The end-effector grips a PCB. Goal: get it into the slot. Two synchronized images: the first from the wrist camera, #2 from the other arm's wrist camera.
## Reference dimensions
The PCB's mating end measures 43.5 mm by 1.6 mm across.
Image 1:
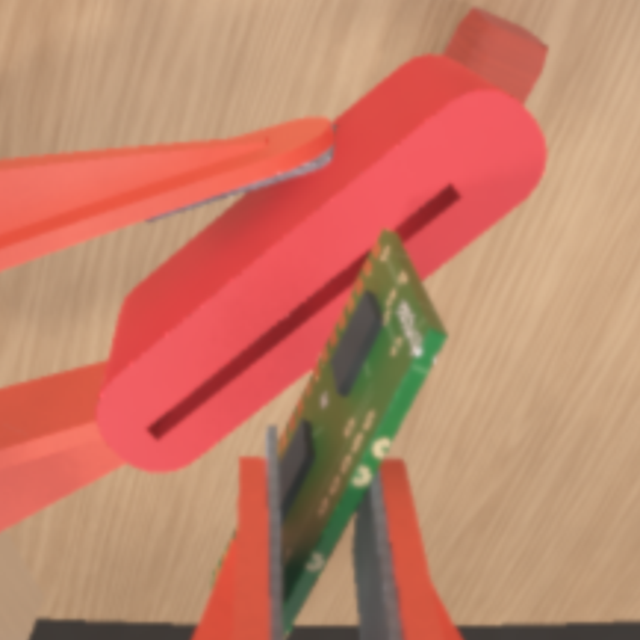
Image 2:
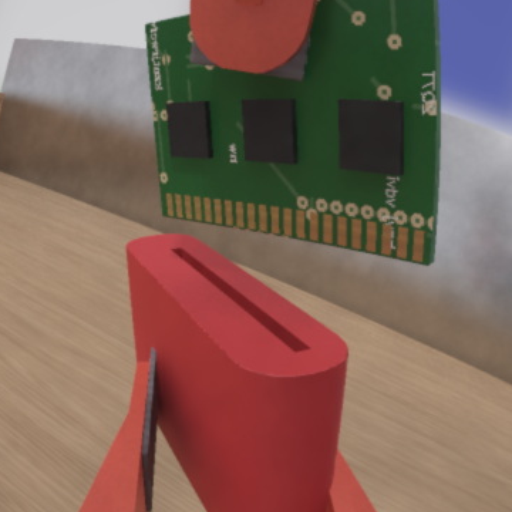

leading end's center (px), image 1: (299, 414)
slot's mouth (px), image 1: (298, 316)
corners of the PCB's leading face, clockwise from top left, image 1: (381, 228), (395, 235), (225, 576), (212, 571)
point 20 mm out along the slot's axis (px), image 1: (313, 391)
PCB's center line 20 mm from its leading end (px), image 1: (308, 504)
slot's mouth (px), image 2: (224, 286)
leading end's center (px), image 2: (277, 234)
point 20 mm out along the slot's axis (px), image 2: (220, 147)
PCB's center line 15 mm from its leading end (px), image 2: (273, 122)
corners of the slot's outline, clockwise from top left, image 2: (170, 249), (181, 247), (311, 348), (295, 352)
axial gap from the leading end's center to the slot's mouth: 8 mm
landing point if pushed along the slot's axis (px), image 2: (276, 292)
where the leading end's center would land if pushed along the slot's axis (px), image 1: (294, 382)
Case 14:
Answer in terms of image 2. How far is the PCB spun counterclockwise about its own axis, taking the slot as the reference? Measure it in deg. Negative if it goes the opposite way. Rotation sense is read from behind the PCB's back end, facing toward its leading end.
26
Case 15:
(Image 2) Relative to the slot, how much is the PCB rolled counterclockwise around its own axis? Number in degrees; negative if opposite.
26
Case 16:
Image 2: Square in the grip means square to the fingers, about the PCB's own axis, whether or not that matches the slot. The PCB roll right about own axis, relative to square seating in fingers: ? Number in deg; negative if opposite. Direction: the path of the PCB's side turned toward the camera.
-23
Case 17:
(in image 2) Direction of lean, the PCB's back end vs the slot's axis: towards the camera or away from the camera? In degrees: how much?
1 degree towards
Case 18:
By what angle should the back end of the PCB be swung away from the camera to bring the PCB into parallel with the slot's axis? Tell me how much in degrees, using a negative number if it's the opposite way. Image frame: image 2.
1
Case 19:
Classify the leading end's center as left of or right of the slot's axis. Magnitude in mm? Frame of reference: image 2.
7 mm right
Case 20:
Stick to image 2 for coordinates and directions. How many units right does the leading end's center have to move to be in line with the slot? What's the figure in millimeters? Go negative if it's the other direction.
-7
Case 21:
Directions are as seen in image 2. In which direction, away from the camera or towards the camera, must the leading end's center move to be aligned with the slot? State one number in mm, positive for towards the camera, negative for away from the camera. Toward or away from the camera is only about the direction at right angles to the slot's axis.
-2
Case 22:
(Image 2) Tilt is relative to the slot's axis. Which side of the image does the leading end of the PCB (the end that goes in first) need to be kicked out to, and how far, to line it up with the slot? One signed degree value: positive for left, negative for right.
2°
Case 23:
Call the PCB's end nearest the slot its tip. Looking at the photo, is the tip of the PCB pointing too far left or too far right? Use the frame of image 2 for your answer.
It's pointing too far right.
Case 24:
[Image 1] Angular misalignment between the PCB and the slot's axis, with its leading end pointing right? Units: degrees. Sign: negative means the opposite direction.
1
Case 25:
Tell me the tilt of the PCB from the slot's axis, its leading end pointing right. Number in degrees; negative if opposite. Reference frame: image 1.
1
